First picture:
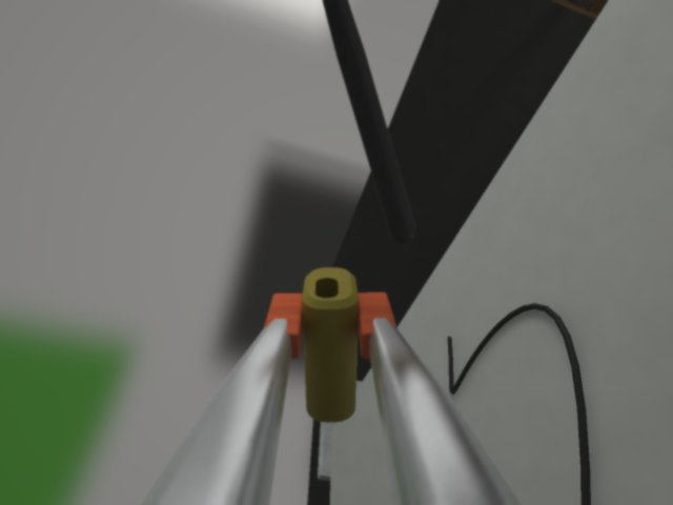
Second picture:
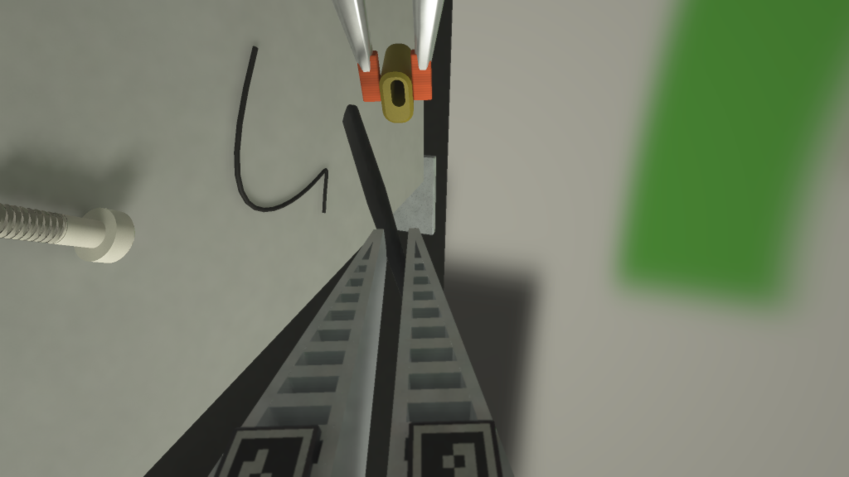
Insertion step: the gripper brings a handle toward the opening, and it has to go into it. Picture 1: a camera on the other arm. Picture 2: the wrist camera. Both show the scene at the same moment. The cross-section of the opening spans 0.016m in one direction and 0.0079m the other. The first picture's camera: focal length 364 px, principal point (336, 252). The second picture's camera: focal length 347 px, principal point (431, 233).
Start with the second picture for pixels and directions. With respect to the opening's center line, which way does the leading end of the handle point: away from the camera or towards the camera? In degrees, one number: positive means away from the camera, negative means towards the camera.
-7.0
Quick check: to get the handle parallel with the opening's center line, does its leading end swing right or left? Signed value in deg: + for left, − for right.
-20.8
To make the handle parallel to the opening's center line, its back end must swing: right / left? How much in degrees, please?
left, 20.8 degrees
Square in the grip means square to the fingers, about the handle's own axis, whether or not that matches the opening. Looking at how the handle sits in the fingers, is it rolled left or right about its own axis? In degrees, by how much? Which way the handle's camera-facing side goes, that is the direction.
right, 30.6 degrees
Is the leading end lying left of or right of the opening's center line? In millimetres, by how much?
left, 24.7 mm
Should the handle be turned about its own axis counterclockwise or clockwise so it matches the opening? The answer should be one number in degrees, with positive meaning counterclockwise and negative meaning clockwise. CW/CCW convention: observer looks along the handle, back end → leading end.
28.6
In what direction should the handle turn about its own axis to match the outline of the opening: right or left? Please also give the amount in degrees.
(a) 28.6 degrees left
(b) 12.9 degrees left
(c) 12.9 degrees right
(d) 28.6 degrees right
a
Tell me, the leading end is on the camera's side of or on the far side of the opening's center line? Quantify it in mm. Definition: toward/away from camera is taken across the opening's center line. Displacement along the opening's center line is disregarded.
far side, 10.0 mm
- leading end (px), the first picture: (406, 241)
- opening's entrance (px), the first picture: (326, 287)
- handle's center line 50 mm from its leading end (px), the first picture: (362, 91)
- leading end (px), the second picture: (348, 110)
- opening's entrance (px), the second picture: (397, 93)
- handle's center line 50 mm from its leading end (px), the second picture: (370, 177)
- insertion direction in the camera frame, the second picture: [-0.02, -0.72, 0.69]
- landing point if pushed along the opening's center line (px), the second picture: (352, 97)
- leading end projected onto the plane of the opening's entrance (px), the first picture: (403, 284)
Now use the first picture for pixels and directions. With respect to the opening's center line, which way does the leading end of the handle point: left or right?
right
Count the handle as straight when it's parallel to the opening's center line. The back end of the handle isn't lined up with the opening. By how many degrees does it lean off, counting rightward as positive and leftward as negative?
-18.7°
